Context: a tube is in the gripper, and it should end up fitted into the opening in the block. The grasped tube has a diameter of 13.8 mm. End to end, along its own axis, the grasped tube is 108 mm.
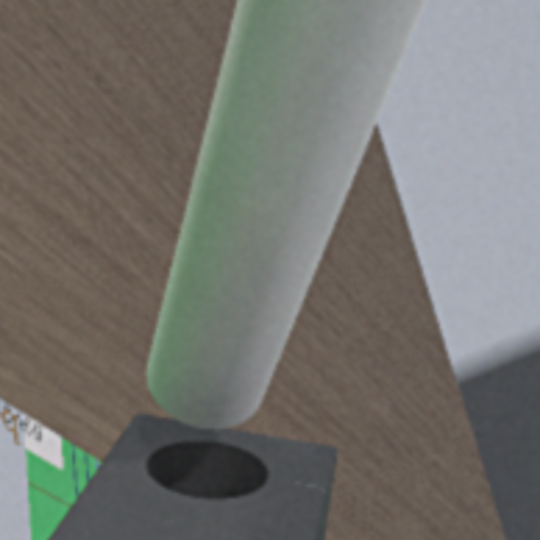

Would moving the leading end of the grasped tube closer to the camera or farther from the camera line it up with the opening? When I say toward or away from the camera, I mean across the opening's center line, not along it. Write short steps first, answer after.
Tip at [205, 379], opening at [207, 468]
Gap along the axis ≈ 9.4 mm
Pushed straight in, it lands at [199, 451]
Its miss has a component of 16.4 px farther from the camera
Scale that way ≈ 3.94 px/mm
Offset = 16.4 / 3.94 = 4.2 mm
=> Closer
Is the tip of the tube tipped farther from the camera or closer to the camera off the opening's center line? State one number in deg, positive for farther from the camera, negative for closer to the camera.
+30
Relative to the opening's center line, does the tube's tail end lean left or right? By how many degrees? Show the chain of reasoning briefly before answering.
Tip at [205, 379]
30 mm back along its center line: [267, 192]
If it were straight, that would be at [228, 113]
The difference has a component of 43.4 px right
At about 10.2 px/mm, that's 43.4 / 10.2 = 4.3 mm
Its tail end leans asin(4.3 / 30) = 8° that way, so its tip points left
=> Right, 8 degrees
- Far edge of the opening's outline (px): [209, 441]
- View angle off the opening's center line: 62 degrees
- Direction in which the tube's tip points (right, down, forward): [-0.18, 0.54, 0.82]
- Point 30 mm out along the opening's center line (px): [230, 213]
